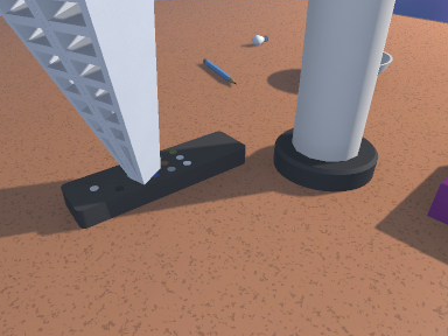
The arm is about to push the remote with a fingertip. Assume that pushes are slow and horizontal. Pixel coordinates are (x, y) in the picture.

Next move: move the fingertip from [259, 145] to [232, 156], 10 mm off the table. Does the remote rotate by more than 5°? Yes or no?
No
